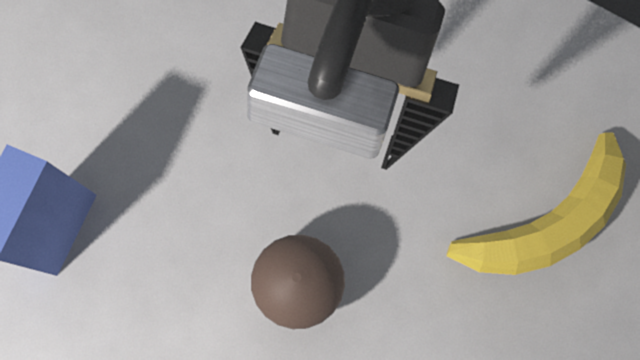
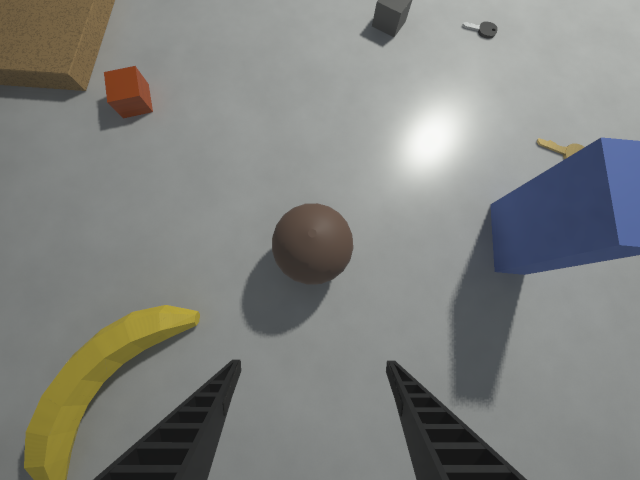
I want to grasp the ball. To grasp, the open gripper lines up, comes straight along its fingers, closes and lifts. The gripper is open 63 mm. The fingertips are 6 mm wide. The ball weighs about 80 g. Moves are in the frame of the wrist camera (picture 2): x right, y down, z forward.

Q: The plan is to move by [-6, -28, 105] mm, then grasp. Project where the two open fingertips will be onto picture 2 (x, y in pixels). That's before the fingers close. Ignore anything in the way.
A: [270, 273] and [348, 273]

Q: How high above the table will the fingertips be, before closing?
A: 20 mm

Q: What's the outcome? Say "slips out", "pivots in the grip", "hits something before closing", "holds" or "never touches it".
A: slips out

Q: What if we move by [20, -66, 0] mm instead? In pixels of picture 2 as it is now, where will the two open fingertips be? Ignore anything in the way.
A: [286, 212] and [430, 214]

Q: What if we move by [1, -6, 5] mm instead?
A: [245, 347] and [385, 347]

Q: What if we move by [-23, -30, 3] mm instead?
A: [191, 295] and [333, 296]

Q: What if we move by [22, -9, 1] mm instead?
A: [291, 343] and [435, 344]
